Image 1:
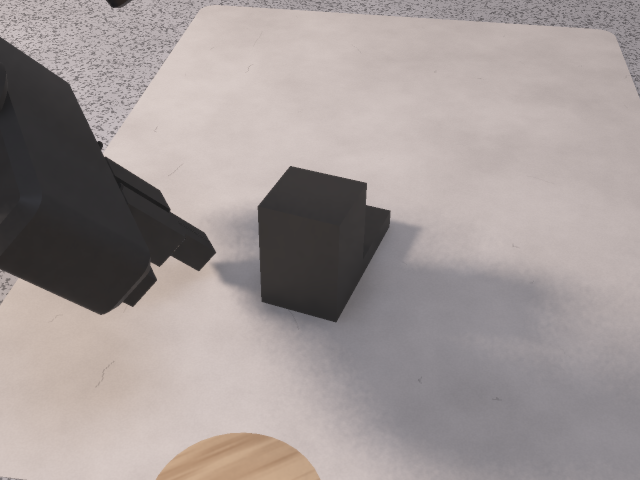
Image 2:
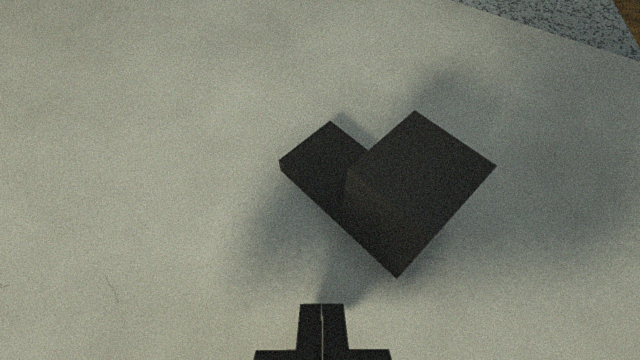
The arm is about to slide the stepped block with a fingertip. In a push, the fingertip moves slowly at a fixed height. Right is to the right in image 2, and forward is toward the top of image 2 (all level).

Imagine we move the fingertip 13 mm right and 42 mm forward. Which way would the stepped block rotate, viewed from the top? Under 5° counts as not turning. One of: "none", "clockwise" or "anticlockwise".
clockwise

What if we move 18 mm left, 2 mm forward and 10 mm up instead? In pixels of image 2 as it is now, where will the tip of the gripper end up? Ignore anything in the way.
(268, 307)

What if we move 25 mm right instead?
(389, 316)

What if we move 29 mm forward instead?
(321, 240)

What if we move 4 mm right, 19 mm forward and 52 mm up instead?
(335, 212)

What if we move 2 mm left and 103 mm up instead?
(296, 173)
